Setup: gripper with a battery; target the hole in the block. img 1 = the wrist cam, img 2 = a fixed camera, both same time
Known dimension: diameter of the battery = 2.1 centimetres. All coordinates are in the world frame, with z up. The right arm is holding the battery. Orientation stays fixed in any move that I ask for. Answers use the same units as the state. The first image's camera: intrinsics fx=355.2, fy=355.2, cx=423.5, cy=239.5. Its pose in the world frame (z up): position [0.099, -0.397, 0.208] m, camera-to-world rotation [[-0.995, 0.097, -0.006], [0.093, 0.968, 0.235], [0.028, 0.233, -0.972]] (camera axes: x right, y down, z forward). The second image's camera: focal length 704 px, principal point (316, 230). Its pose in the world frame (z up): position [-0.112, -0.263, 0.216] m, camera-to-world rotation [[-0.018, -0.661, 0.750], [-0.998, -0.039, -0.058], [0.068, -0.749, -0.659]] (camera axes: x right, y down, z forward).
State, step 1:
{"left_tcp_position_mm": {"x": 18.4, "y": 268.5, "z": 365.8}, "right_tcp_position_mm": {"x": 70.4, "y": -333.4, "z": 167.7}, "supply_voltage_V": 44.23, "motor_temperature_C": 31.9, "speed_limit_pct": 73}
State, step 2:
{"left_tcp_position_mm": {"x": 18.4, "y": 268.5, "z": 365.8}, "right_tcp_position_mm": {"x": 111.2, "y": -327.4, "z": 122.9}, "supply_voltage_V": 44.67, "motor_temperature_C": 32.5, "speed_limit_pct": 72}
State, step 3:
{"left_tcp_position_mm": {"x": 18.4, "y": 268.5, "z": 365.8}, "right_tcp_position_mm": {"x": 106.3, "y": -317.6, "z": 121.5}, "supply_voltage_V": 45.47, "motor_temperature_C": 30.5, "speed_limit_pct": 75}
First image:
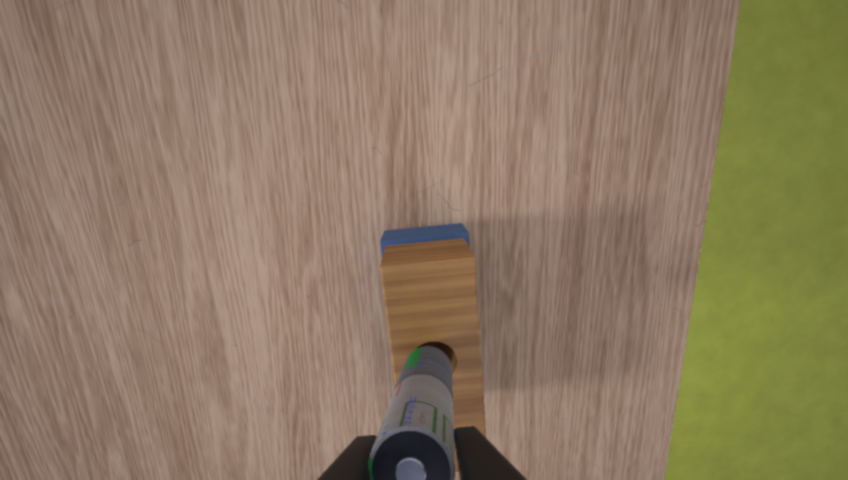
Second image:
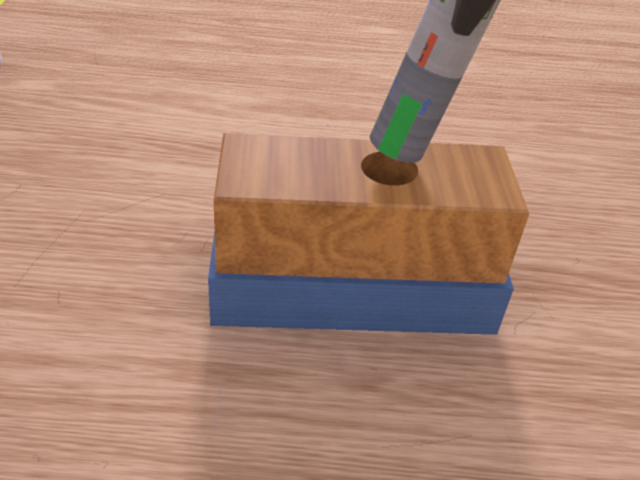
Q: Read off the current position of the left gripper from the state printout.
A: {"x": 18.4, "y": 268.5, "z": 365.8}
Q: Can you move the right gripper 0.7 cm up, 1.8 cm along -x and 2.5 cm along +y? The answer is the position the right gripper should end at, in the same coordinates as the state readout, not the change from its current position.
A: {"x": 88.3, "y": -292.6, "z": 128.5}
